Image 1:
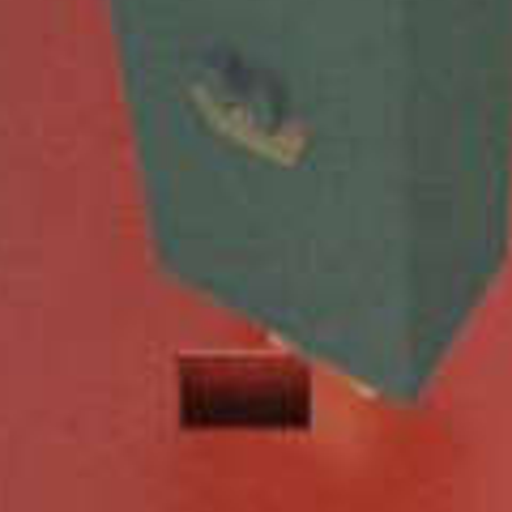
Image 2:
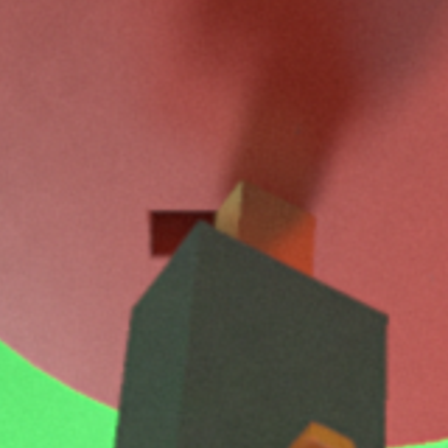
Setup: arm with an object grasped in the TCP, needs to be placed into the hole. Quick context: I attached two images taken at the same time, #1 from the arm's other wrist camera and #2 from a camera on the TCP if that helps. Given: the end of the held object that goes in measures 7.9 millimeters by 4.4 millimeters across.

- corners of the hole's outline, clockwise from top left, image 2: (149, 211), (248, 211), (248, 257), (151, 257)
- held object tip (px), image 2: (266, 212)

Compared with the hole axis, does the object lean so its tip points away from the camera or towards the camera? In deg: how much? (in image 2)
0°
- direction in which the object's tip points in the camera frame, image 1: [0.08, 0.25, 0.97]

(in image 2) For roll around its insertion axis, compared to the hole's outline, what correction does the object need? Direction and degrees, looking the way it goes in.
Counterclockwise 32°
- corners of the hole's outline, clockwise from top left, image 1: (178, 353), (311, 352), (311, 428), (177, 428)

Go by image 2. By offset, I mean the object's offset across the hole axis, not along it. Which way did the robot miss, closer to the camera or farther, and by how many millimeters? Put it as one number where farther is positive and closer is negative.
-3.2 mm

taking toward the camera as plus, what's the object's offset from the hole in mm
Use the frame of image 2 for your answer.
+3.2 mm
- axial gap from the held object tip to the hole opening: 0.3 mm
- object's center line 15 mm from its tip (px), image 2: (258, 323)
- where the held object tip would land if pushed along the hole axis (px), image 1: (336, 349)
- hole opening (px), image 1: (244, 390)

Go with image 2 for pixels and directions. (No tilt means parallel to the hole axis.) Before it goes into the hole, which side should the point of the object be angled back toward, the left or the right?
It should be angled back toward the left.

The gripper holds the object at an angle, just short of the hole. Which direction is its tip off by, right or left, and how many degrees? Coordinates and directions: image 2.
Right, 3 degrees

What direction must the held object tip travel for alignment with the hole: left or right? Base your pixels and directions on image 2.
left
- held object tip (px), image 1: (337, 347)
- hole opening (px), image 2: (199, 235)
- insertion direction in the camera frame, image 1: [0.03, 0.26, 0.97]
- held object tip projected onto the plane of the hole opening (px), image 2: (266, 209)
